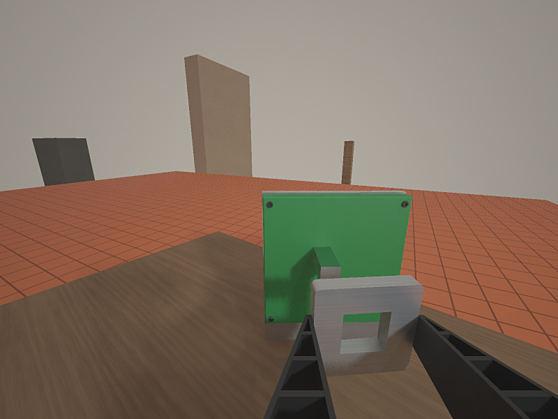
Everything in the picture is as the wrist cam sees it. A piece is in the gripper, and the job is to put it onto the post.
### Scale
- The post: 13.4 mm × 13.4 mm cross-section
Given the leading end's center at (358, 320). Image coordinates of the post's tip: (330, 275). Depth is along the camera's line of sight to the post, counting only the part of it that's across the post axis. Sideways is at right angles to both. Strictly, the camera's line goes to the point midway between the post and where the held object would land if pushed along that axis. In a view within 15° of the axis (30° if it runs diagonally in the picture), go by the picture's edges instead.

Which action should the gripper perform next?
Tilt the piece's back end 3° to the left, pivoting on its leading end. Shift the piece 4.2 mm to the left and 4.5 mm nearer to the camera. Then push it straight on.
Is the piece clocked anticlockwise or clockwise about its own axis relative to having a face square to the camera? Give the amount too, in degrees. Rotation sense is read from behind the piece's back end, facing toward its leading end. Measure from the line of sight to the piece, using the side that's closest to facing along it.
Clockwise, 29°
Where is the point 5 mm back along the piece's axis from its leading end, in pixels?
(362, 327)
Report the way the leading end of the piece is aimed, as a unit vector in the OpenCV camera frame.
[-0.08, -0.27, 0.96]
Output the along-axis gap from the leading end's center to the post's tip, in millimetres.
38.7 mm
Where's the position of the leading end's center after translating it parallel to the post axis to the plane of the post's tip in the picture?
(338, 278)
